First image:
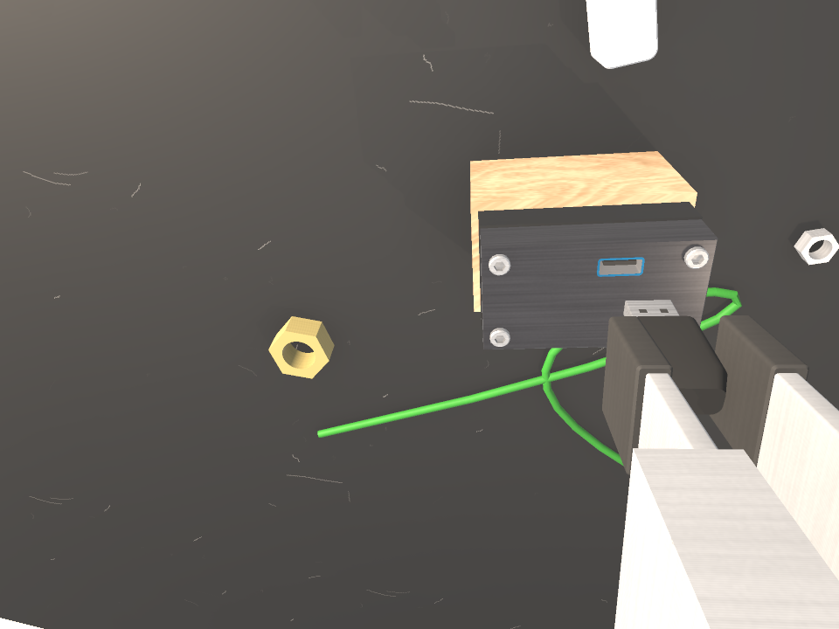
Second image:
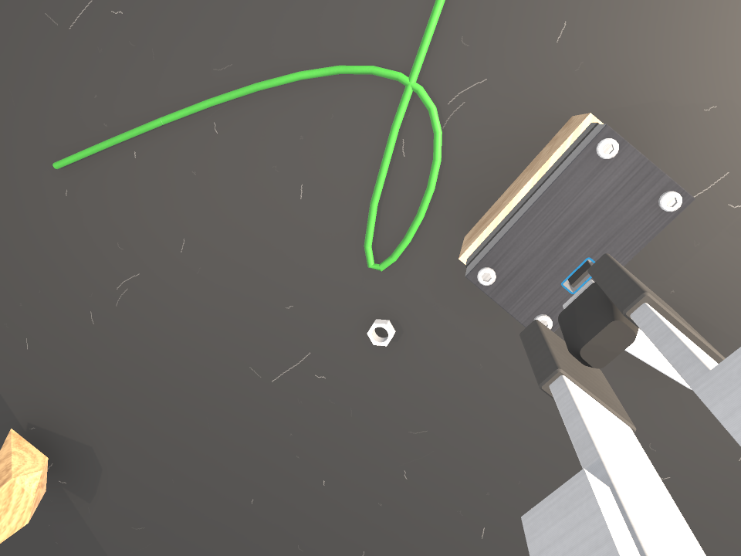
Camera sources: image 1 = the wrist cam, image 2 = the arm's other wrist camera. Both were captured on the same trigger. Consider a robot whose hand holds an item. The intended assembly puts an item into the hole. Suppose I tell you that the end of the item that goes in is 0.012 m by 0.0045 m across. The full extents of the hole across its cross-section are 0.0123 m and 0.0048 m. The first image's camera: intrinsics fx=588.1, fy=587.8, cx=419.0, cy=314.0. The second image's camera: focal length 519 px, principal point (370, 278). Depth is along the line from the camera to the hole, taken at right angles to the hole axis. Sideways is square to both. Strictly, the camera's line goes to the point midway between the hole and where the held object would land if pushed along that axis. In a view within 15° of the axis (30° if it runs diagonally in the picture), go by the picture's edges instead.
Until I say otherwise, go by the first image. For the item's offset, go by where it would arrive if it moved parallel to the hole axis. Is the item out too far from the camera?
Yes
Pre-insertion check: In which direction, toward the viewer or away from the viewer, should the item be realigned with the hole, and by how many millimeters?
Toward the viewer, 2.5 mm
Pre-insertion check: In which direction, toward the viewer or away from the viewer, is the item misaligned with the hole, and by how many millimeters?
Away from the viewer, 2.5 mm
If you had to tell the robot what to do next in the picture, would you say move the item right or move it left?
I'd say move it left.
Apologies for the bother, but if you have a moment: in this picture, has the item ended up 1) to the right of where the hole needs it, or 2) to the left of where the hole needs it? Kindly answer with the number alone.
1
